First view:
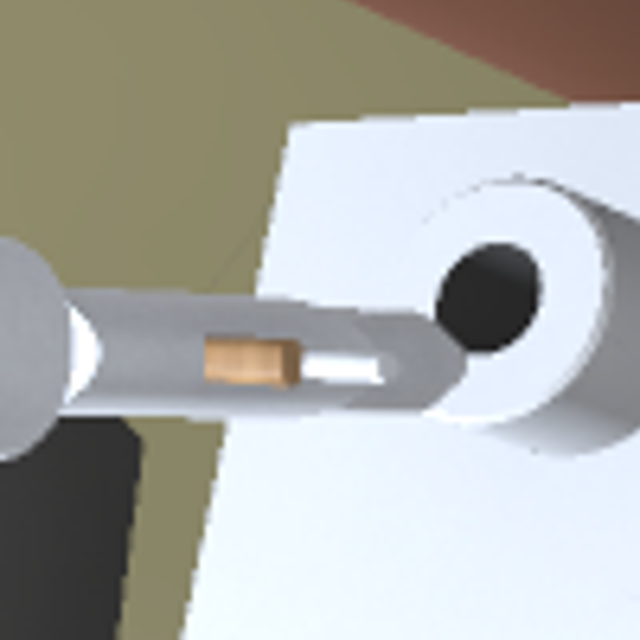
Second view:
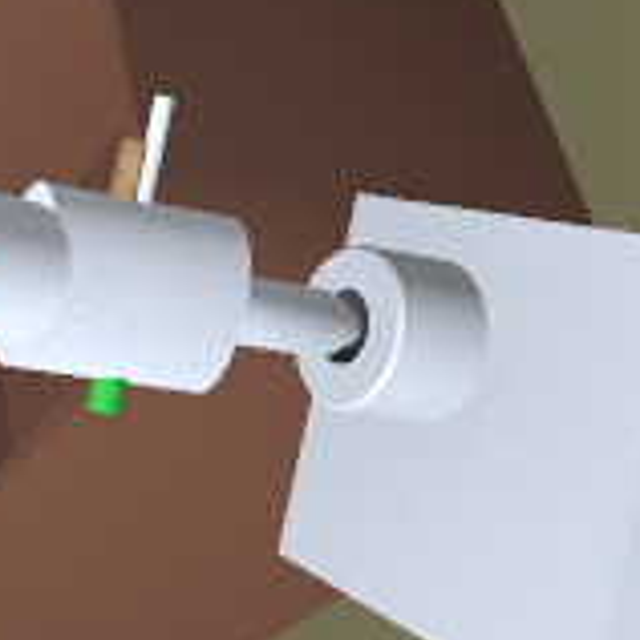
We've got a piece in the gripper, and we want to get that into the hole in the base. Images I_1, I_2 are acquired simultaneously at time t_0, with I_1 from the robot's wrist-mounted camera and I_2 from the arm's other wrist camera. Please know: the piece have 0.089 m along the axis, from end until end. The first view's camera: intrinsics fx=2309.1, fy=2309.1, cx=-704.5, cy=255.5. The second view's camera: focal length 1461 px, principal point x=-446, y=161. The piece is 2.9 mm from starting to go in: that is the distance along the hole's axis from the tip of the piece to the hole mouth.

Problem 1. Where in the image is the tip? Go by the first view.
x=445, y=363
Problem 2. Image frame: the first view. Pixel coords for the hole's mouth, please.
x=487, y=298
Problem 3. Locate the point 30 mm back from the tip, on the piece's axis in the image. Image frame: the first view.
x=79, y=351
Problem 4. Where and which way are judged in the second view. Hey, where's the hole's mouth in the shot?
x=343, y=326
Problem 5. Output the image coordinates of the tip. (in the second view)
x=347, y=327
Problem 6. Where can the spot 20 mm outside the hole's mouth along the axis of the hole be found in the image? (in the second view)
x=149, y=291
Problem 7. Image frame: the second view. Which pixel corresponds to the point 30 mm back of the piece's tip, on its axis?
x=83, y=283
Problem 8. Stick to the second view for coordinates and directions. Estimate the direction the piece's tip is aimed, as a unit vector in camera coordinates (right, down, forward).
[0.94, 0.16, 0.31]
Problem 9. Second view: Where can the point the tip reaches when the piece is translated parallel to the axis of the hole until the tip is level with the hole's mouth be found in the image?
x=376, y=332
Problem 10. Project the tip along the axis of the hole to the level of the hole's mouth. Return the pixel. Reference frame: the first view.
x=476, y=375
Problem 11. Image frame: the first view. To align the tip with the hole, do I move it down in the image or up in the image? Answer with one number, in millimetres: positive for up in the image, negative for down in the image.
+4.8
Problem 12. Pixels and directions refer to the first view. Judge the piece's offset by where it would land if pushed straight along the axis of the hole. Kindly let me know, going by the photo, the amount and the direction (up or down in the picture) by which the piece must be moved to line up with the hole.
Up, 4.8 mm
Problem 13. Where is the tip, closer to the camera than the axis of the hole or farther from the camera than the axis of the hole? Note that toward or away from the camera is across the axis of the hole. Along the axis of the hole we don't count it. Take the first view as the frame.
Closer
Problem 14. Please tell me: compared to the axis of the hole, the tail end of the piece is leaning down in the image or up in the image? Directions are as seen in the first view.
Down
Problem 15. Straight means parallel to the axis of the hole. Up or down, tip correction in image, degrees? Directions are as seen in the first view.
Down 13°
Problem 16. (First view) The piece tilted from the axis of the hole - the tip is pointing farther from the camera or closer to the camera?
Farther
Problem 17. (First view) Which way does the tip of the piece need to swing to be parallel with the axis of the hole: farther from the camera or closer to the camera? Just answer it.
Closer
